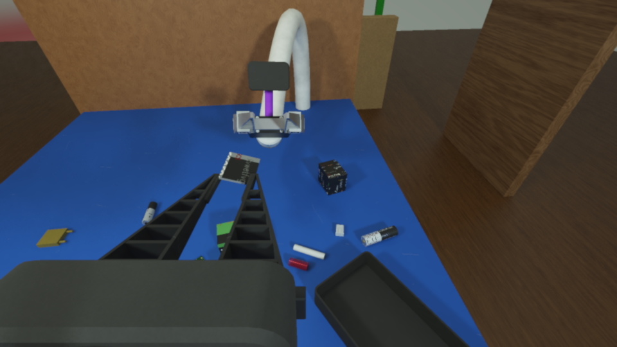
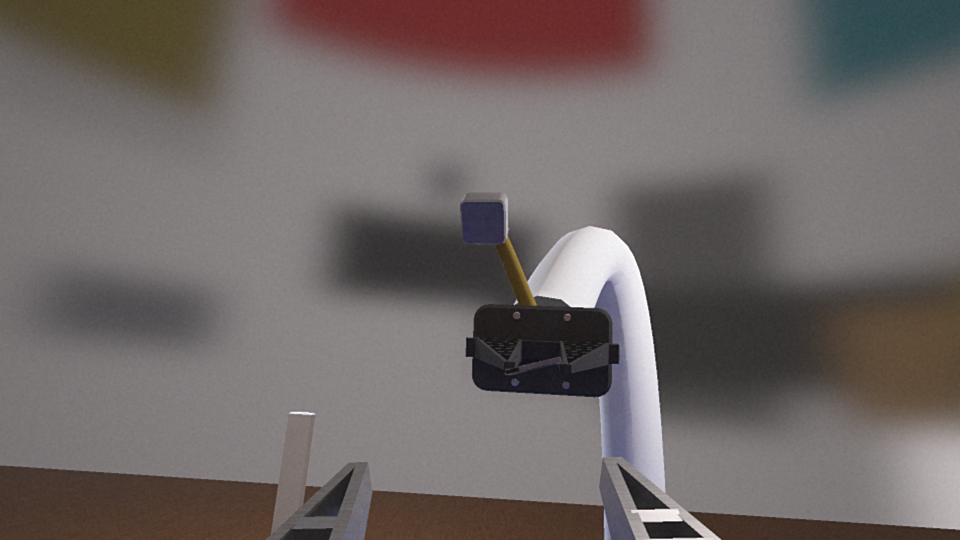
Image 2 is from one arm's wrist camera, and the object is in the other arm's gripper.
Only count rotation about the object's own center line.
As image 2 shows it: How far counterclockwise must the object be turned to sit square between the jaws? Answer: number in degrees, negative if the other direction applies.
-16

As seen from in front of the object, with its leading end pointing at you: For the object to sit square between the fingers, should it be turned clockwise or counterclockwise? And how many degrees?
Clockwise, 16°

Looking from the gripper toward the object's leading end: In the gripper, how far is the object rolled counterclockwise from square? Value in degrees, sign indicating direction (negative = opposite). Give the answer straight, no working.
-16

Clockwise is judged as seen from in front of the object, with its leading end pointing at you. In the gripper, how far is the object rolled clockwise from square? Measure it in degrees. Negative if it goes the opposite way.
-16

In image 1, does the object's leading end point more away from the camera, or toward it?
Away
